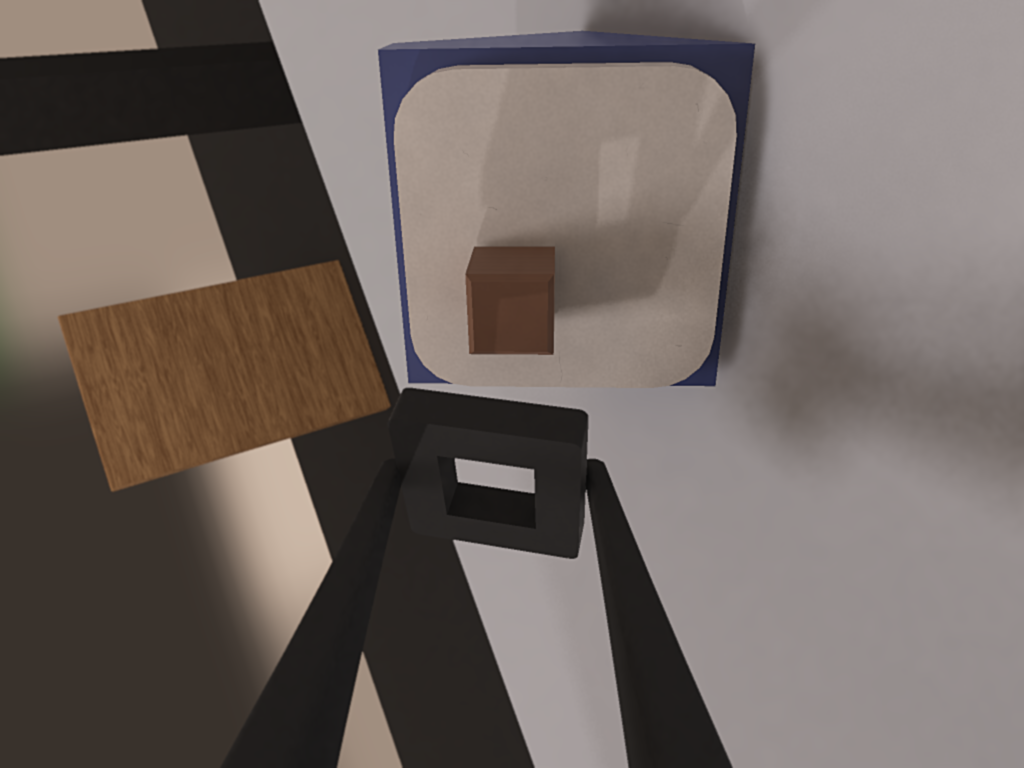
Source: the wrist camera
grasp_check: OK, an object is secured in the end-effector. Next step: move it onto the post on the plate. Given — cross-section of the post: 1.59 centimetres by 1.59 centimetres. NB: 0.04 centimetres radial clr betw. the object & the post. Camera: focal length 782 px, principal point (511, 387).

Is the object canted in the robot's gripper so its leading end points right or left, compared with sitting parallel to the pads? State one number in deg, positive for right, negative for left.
12
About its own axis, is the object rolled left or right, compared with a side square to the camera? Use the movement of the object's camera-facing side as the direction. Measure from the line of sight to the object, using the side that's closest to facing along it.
left
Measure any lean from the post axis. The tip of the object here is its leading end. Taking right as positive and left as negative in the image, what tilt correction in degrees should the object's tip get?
-7°
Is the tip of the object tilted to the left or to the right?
The tip is tilted to the right.
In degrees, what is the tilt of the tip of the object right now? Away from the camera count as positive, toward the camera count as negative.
-18°
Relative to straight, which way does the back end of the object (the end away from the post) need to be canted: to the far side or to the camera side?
Camera side
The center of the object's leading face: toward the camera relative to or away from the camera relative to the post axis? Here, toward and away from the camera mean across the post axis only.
away
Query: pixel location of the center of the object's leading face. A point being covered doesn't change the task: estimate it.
(498, 459)
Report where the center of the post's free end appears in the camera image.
(510, 317)
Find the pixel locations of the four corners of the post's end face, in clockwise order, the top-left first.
(471, 282), (547, 282), (547, 351), (474, 351)
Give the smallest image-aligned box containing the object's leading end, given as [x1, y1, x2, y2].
[401, 385, 589, 525]
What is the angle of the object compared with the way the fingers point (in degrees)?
25°
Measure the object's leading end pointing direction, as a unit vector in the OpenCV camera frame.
[0.22, -0.69, 0.69]
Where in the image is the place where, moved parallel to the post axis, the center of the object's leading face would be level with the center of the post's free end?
(503, 423)
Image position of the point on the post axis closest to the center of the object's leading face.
(505, 347)
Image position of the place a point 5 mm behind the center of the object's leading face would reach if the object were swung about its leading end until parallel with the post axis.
(496, 475)
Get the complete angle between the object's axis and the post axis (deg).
19°
